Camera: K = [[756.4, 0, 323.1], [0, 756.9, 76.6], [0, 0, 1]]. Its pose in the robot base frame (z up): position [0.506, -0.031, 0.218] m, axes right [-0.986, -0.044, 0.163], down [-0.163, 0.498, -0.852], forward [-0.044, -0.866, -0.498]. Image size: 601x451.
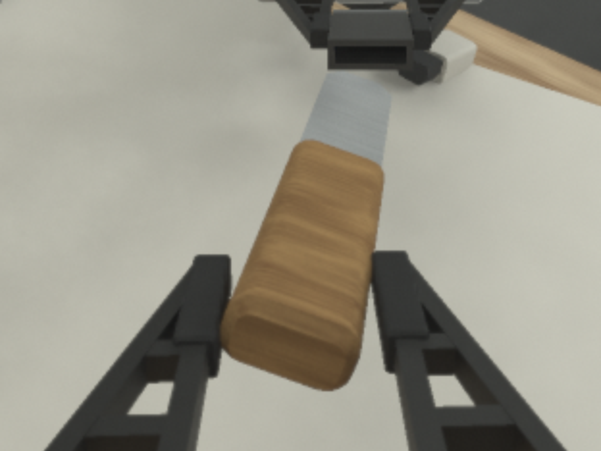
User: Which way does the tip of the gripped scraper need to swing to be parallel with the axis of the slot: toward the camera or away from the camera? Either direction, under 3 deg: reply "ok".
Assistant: ok
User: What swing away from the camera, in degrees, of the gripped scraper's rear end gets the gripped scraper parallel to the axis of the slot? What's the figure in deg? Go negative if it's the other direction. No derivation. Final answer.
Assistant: -1
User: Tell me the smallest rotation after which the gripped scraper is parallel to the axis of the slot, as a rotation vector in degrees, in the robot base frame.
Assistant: [2, -1, 4]
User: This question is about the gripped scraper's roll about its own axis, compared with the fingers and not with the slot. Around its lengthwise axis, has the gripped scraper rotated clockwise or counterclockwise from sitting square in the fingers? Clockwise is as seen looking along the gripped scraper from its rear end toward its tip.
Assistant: Clockwise
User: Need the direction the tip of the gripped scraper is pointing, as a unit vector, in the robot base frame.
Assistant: [-0.12, -0.98, -0.16]
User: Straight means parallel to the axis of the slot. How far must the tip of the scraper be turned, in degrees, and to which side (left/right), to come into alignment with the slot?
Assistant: 5 degrees, left
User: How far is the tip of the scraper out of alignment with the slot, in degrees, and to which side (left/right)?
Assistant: 5 degrees, right
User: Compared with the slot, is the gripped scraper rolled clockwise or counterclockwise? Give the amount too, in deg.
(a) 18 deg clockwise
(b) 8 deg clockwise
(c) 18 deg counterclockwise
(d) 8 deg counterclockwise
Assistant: a
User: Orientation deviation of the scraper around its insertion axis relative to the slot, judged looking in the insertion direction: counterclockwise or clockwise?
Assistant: clockwise
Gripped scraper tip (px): (360, 78)
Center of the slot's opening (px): (370, 55)
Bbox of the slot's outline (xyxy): [334, 45, 406, 64]
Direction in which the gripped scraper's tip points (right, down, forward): [0.14, -0.33, 0.93]
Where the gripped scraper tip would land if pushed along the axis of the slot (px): (361, 56)
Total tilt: 5 deg
